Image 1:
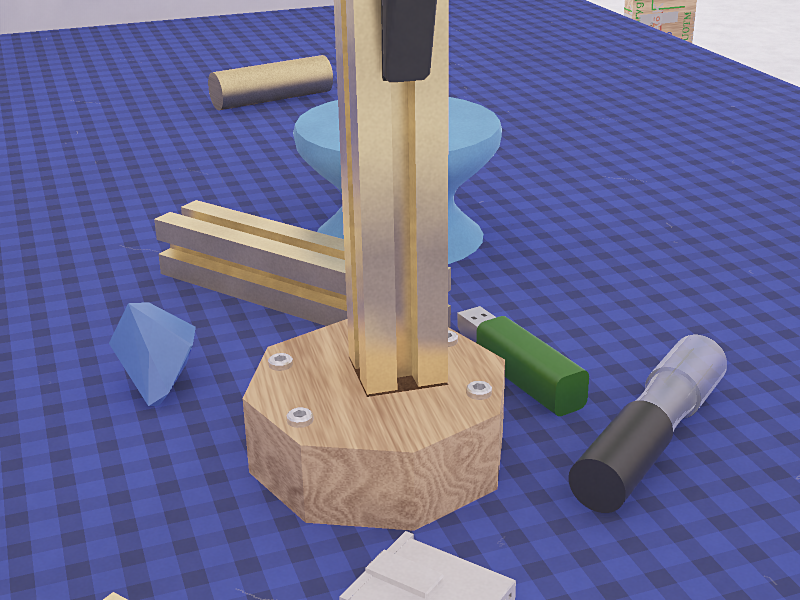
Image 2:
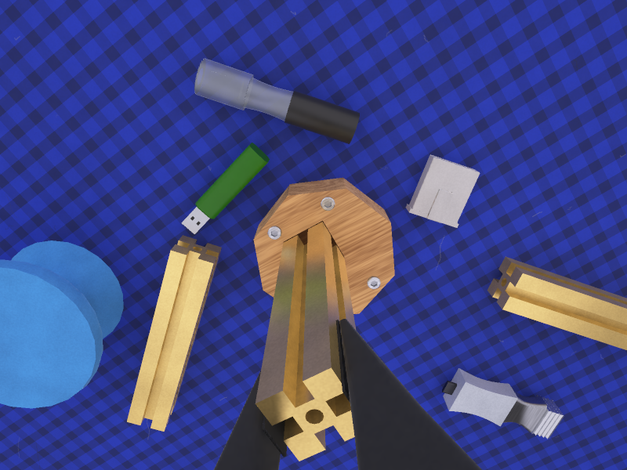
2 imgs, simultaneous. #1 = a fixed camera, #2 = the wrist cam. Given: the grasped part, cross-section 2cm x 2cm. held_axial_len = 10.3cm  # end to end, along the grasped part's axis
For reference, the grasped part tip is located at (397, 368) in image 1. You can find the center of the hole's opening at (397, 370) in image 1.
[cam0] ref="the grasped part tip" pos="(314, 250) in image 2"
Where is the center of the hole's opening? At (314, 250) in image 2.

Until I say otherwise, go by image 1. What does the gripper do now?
It's lined up and straight, so slide it straight in.
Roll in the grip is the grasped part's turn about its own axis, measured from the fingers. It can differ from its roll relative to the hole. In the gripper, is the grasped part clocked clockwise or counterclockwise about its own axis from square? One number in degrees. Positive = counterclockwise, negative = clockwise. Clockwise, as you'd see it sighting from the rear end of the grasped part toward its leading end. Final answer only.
0
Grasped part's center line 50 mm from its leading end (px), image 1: (393, 177)
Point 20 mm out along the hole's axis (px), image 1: (396, 298)
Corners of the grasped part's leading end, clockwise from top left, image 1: (348, 354), (424, 343), (447, 382), (367, 394)
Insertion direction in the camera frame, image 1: [0.01, 0.89, 0.45]
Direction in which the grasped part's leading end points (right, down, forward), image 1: [0.02, 0.89, 0.45]
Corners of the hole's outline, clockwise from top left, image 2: (282, 242), (322, 220), (344, 257), (305, 278)
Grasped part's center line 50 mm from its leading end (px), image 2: (314, 305)
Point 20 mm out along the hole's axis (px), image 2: (314, 268)
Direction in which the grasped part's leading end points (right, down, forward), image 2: [0.00, -0.35, 0.94]
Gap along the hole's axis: 1 mm
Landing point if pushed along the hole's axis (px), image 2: (314, 250)
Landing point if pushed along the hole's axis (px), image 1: (397, 370)
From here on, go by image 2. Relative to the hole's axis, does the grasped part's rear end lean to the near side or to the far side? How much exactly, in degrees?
0 degrees
